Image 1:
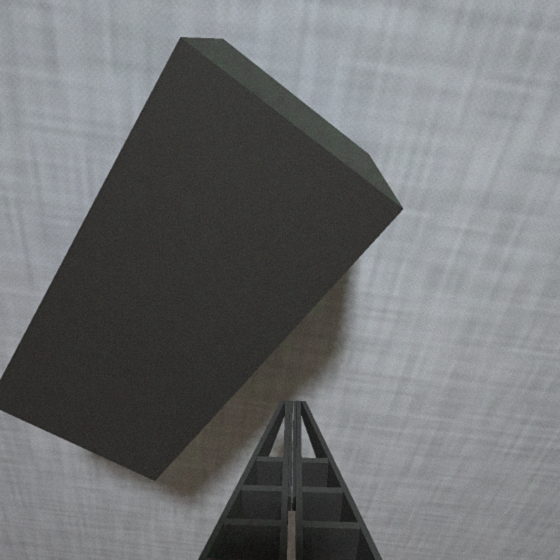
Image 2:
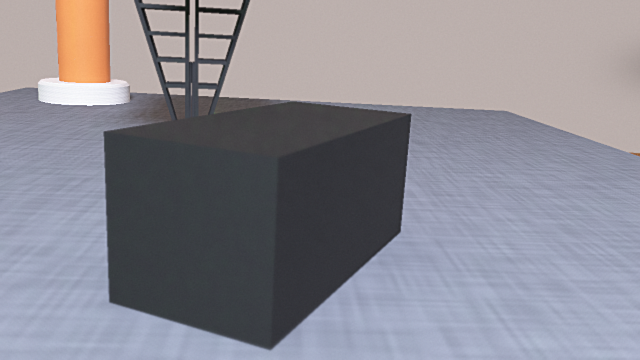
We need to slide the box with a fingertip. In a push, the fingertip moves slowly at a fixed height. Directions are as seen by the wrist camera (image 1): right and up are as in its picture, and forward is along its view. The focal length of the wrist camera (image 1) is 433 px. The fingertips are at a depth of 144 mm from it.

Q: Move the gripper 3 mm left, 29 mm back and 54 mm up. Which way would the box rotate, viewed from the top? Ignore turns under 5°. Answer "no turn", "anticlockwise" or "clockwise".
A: anticlockwise

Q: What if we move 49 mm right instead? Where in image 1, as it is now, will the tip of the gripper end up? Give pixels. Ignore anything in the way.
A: [441, 407]

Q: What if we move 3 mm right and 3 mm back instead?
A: [303, 410]
